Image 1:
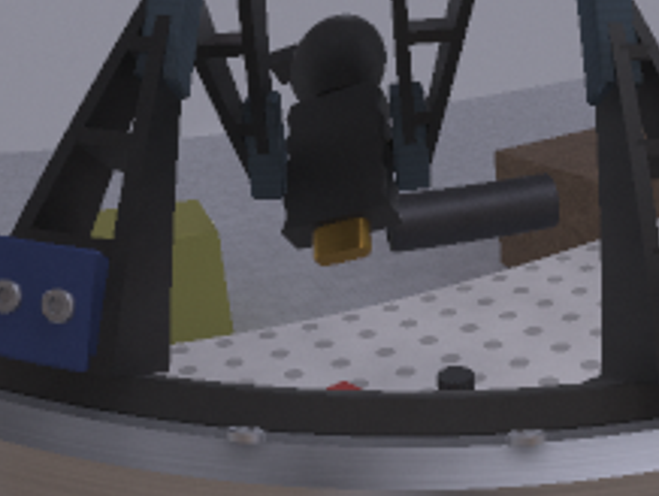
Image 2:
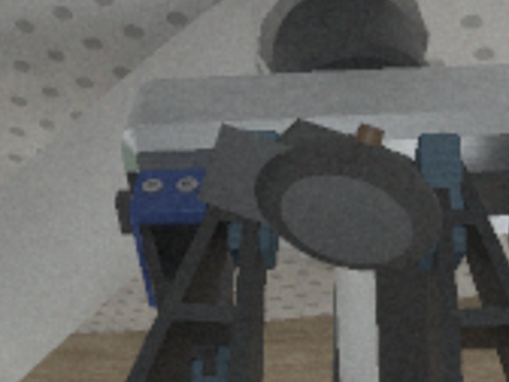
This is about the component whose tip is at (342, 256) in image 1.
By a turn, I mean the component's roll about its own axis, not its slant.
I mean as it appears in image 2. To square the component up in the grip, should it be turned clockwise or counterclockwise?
Counterclockwise

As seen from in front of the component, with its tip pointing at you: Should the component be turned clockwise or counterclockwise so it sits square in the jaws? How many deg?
Clockwise, 18°

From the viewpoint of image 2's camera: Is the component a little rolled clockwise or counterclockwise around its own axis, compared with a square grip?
Clockwise

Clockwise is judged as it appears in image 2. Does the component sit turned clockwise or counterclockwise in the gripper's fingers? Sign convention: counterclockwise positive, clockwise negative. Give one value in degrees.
-18
